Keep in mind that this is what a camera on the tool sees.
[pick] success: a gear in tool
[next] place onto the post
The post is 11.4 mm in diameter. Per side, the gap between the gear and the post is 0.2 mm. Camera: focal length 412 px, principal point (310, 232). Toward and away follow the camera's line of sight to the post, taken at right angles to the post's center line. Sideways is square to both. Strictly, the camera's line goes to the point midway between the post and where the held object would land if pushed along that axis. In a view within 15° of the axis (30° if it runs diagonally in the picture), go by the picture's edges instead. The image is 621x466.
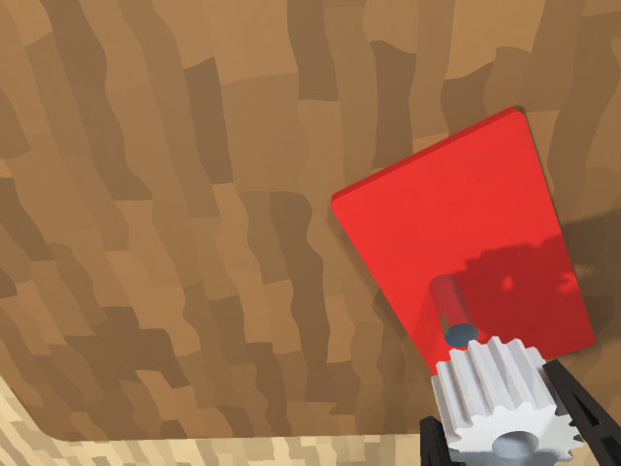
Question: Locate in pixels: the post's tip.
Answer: (461, 335)
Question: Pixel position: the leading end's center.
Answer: (487, 377)
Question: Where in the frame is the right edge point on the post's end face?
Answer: (478, 330)
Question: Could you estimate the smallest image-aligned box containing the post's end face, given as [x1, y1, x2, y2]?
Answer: [444, 323, 478, 347]
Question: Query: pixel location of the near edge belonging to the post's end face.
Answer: (457, 324)
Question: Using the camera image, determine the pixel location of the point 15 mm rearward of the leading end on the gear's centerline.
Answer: (505, 420)
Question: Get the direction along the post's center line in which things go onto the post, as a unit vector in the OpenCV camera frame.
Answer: [0.05, -0.52, 0.85]
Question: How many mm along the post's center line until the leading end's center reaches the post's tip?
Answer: 16.5 mm
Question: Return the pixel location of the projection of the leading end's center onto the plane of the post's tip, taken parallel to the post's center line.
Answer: (472, 338)
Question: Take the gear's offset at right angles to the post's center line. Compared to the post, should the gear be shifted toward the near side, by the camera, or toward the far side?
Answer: Toward the near side, 2.5 mm.
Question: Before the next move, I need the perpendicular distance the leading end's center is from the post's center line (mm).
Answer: 4.0 mm
